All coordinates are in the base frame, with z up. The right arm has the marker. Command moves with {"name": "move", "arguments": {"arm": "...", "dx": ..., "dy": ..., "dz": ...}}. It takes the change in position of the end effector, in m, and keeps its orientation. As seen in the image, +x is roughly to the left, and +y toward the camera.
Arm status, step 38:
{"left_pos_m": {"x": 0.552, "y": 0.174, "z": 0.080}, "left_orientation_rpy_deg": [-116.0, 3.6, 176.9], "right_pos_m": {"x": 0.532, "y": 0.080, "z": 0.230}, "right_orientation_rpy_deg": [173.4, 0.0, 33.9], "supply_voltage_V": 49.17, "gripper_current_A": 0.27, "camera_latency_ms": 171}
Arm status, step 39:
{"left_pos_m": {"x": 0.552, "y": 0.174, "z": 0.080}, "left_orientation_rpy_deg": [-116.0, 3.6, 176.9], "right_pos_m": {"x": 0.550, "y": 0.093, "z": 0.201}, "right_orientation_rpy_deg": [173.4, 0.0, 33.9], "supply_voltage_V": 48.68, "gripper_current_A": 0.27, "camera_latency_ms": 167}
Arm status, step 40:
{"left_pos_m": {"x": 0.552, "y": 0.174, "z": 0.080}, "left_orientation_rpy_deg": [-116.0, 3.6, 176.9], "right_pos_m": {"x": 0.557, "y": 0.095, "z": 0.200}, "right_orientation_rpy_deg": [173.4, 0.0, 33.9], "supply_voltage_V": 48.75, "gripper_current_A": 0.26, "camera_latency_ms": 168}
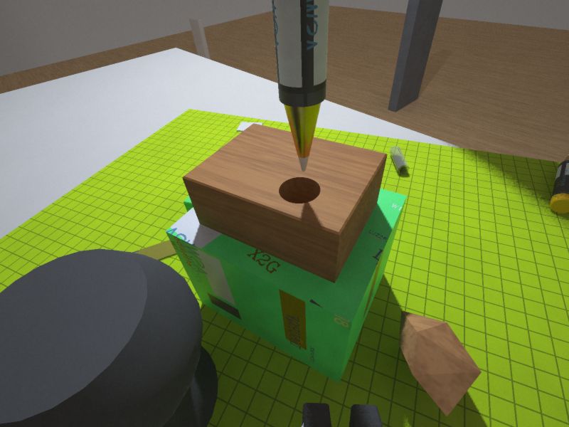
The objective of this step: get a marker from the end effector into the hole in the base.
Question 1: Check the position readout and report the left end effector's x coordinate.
0.552
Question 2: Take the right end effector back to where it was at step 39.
{"name": "move", "arguments": {"arm": "right", "dx": -0.007, "dy": -0.002, "dz": 0.001}}
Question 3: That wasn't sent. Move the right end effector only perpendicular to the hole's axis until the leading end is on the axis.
{"name": "move", "arguments": {"arm": "right", "dx": 0.002, "dy": 0.000, "dz": 0.000}}
